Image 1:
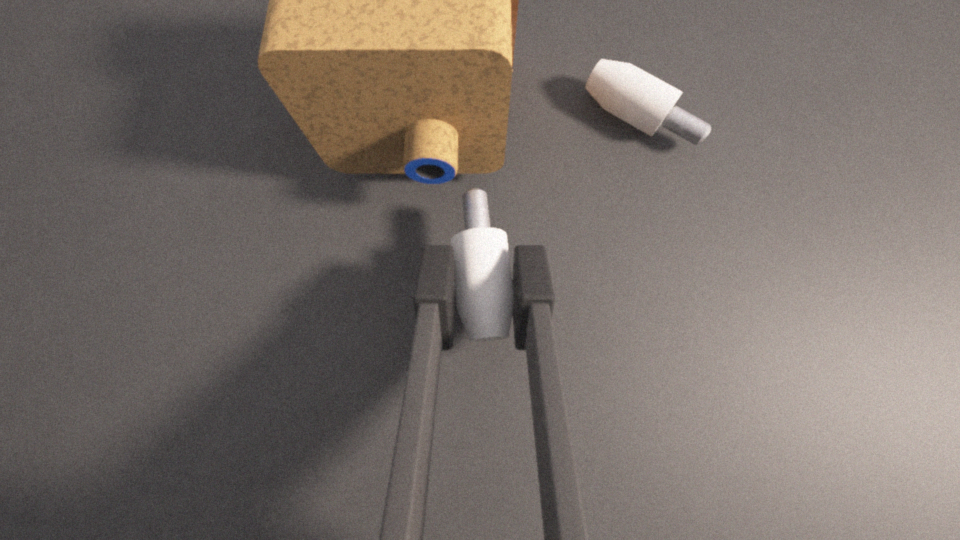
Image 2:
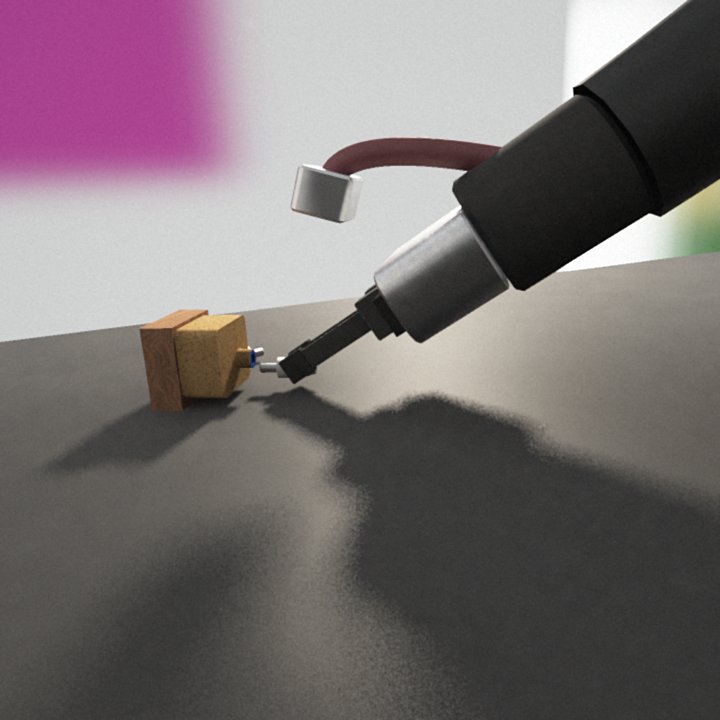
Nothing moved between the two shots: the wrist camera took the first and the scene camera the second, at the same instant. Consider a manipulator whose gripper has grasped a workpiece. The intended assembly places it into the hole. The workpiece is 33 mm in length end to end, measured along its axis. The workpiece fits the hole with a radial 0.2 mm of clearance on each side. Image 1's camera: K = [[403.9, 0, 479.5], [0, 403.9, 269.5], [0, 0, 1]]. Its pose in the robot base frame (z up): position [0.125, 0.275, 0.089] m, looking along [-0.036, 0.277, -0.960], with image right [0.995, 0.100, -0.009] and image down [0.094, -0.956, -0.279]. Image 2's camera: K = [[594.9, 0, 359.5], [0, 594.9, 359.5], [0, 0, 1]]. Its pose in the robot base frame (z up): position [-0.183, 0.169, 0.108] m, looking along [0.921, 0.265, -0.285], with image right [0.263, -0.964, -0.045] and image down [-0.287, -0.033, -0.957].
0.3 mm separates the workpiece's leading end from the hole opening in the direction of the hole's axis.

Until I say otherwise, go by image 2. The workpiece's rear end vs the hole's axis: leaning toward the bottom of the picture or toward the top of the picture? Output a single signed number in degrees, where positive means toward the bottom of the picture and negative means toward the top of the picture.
-1.6

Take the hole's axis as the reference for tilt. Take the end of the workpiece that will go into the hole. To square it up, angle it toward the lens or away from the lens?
Away from the lens

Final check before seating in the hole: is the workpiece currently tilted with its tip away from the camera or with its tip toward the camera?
It is tilted with its tip 5.7° toward the camera.

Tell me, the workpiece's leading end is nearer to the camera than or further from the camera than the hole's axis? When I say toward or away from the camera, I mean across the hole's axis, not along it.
further

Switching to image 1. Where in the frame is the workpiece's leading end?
[473, 192]

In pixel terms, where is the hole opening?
[430, 171]

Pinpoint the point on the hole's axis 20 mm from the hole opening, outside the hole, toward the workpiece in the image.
[426, 265]

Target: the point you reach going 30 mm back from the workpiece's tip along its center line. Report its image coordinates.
[487, 326]

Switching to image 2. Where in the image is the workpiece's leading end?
[260, 368]

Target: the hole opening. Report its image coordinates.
[253, 358]

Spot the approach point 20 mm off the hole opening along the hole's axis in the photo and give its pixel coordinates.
[287, 358]

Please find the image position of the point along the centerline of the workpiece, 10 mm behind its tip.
[277, 367]

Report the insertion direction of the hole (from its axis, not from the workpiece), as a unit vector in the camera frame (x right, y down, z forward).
[-0.98, -0.01, 0.17]

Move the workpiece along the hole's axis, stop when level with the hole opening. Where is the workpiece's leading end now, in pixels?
[259, 368]

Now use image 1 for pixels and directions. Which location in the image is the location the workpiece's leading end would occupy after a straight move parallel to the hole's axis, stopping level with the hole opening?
[473, 191]

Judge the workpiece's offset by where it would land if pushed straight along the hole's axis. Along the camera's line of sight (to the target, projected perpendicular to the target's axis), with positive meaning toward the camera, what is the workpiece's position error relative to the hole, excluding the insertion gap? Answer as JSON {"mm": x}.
{"mm": -7.7}
